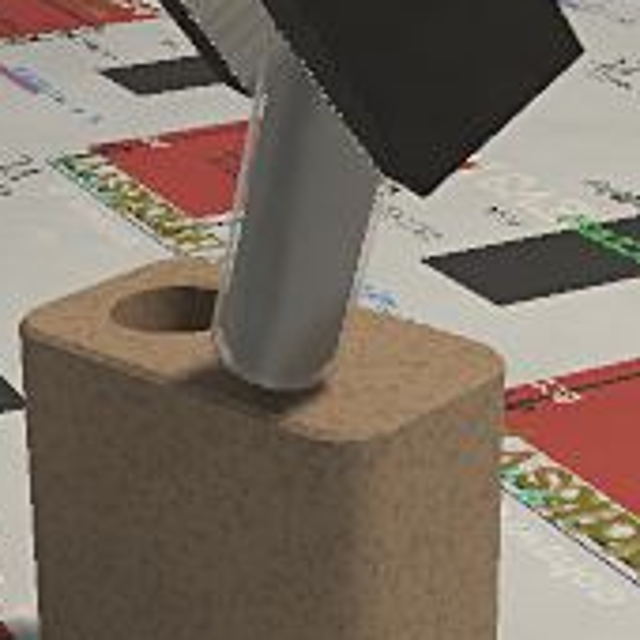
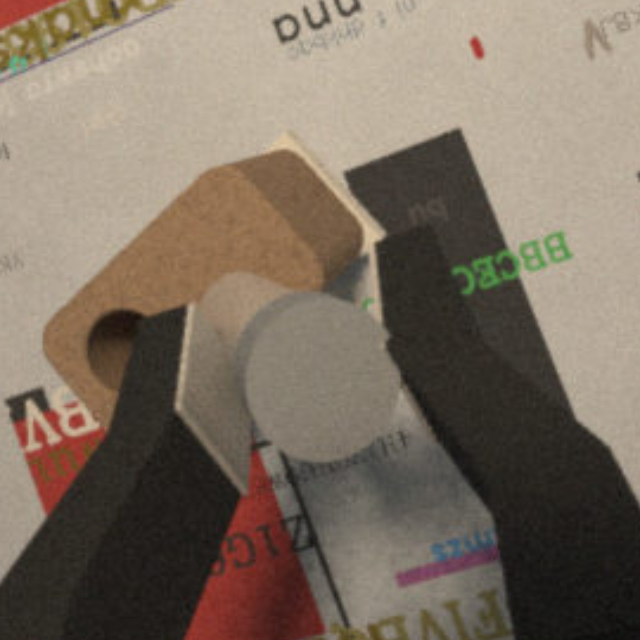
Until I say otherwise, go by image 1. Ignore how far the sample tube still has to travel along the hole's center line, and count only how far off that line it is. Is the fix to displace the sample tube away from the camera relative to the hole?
Yes
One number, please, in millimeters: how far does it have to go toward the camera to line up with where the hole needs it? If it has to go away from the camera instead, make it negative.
-29 mm
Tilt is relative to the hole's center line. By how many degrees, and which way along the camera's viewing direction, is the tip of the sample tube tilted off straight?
25° away from the camera
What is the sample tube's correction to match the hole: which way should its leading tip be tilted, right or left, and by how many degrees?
Right, 9 degrees
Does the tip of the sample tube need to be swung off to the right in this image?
Yes.
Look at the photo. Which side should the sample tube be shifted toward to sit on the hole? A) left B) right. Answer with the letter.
A
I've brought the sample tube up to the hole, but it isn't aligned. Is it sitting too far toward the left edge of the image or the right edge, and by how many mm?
The right edge, 14 mm
